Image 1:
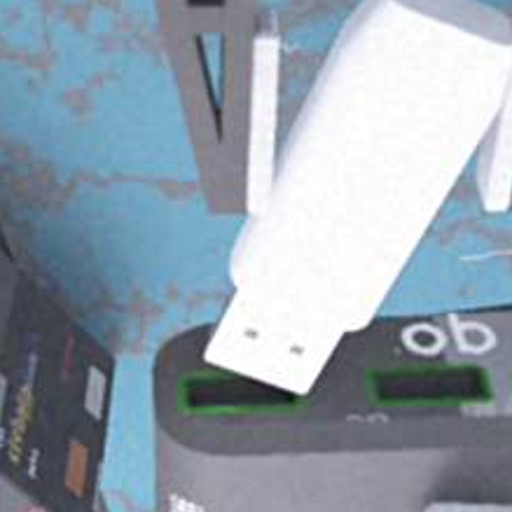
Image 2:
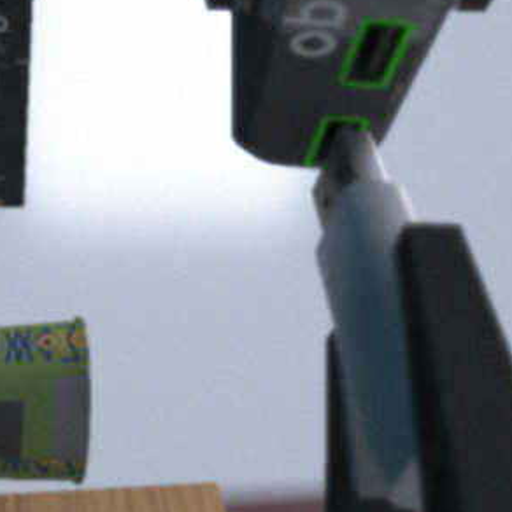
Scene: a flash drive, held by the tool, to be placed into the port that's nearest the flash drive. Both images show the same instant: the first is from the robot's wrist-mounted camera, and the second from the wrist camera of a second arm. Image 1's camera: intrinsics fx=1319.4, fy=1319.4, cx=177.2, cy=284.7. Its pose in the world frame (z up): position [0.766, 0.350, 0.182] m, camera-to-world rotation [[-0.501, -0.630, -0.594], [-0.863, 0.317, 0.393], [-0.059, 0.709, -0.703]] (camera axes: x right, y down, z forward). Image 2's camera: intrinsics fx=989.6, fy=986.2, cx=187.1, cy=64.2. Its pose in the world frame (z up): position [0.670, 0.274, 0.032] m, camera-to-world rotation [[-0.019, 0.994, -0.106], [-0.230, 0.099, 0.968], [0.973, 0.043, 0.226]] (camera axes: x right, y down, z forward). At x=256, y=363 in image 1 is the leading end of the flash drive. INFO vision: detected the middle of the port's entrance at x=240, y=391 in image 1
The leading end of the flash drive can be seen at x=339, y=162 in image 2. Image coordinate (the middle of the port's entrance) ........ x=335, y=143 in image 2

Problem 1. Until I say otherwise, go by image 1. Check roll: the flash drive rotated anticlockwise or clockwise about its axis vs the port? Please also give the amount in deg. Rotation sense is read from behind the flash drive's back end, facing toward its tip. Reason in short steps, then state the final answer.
Across its tip, its midline runs from x=206, y=345 to x=306, y=380
Matched to the port, that would run from x=206, y=351 to x=305, y=374
So it's rolled about 10° clockwise
=> 10° clockwise

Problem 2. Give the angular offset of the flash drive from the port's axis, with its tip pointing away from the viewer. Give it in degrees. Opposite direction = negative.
+2

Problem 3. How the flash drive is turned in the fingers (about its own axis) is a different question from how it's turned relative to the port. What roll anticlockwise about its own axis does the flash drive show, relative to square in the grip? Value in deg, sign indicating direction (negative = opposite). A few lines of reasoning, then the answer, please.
Across its tip, its midline runs from x=206, y=345 to x=306, y=380
Square in the fingers, that would run from x=206, y=351 to x=306, y=375
So it's rolled about 9° clockwise
=> -9

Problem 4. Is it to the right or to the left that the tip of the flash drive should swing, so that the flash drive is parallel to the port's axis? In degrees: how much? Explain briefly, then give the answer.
Tip at x=256, y=363
30 mm back along its center line: x=369, y=157
If it were straight, that would be at x=266, y=132
The difference has a component of 104.5 px to the right
At about 10.31 px/mm, that's 104.5 / 10.31 = 10.1 mm
Its back end leans asin(10.1 / 30) = 20° that way, so its tip points to the left
=> 20° right

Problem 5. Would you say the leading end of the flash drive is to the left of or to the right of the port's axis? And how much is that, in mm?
1.7 mm right

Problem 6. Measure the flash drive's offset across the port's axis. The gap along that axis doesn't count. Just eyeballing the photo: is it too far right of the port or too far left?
It's too far right.

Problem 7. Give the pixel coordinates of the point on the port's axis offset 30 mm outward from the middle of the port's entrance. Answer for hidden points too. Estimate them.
x=247, y=169

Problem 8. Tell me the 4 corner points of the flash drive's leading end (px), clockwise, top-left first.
x=208, y=332, x=307, y=367, x=305, y=394, x=204, y=359

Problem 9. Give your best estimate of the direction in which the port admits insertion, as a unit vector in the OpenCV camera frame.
[0.01, 0.79, 0.62]

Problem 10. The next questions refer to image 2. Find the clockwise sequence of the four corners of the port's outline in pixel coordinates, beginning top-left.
x=328, y=118, x=363, y=121, x=342, y=167, x=309, y=164

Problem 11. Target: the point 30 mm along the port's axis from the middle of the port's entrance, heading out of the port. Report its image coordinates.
x=351, y=349

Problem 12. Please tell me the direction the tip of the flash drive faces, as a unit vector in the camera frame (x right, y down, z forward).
[-0.09, -0.57, 0.82]

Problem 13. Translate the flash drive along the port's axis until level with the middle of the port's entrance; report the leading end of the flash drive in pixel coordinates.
x=337, y=137

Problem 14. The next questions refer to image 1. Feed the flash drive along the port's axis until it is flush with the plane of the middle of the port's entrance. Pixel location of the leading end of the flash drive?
x=255, y=390

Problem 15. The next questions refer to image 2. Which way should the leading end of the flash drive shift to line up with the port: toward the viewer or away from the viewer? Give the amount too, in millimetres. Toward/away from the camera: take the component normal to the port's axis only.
1.7 mm away

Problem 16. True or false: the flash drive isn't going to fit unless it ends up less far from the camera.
False

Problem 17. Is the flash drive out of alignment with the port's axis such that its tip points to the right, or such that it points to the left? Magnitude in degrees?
9° left

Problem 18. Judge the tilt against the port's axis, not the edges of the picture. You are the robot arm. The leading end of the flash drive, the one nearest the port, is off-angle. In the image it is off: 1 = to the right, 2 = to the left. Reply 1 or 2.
2
